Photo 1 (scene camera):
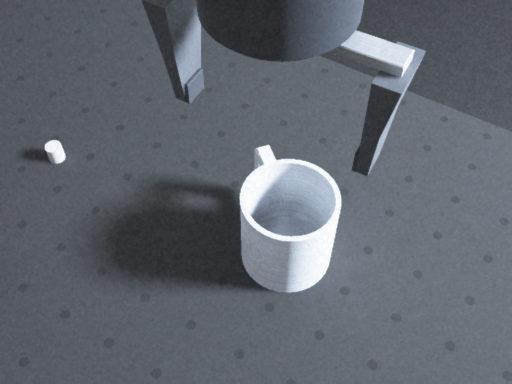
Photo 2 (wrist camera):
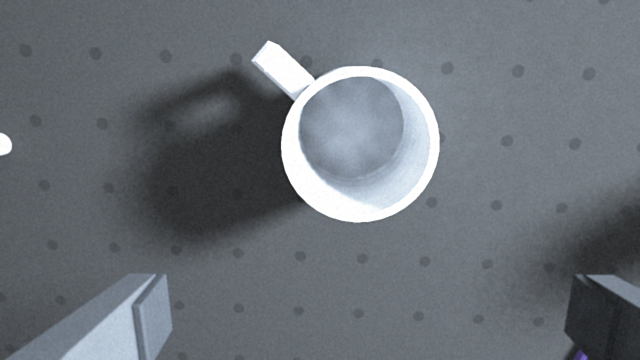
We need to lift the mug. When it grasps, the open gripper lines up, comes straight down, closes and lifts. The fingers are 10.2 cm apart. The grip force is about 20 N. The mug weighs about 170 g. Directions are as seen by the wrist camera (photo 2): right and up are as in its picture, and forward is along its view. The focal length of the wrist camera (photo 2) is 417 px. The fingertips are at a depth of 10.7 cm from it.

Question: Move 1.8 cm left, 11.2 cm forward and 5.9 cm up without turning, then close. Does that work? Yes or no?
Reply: No

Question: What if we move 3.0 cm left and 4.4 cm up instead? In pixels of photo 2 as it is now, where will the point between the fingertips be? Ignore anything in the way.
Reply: (251, 132)

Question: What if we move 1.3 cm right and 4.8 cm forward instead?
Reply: (387, 264)

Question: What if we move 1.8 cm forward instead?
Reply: (359, 284)
